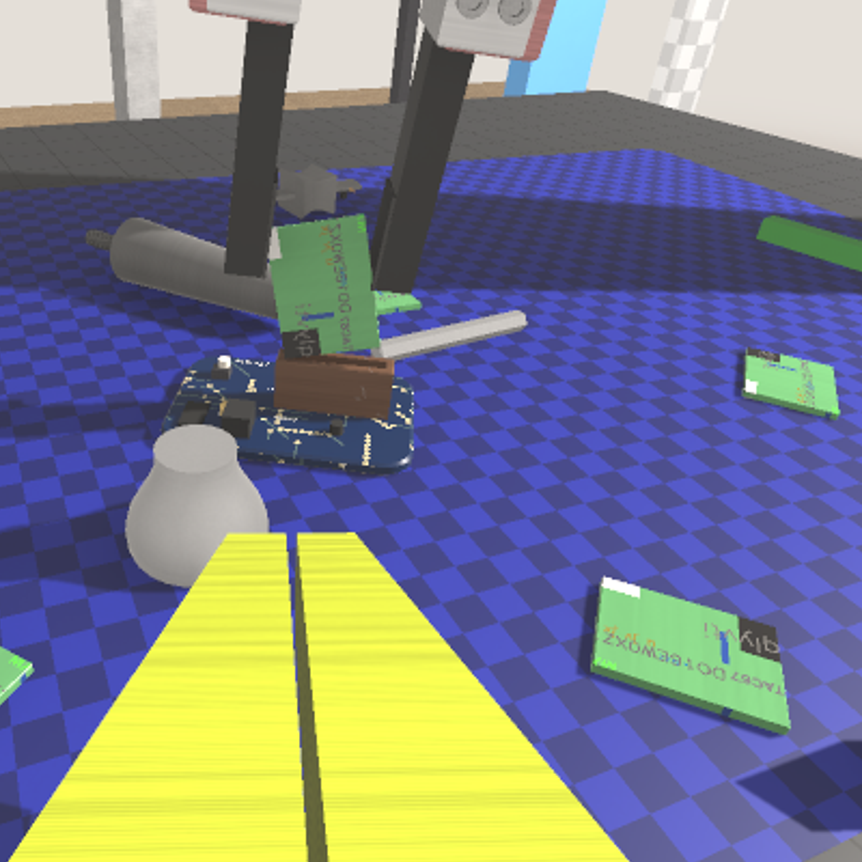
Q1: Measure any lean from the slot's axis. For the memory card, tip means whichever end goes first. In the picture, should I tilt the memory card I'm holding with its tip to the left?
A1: Yes
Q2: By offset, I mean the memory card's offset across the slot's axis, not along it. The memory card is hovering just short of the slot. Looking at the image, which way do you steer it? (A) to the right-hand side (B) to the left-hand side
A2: A
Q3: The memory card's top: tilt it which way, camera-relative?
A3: Toward the camera.
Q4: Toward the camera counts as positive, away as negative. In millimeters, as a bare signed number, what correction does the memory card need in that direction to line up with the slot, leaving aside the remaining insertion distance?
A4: -2
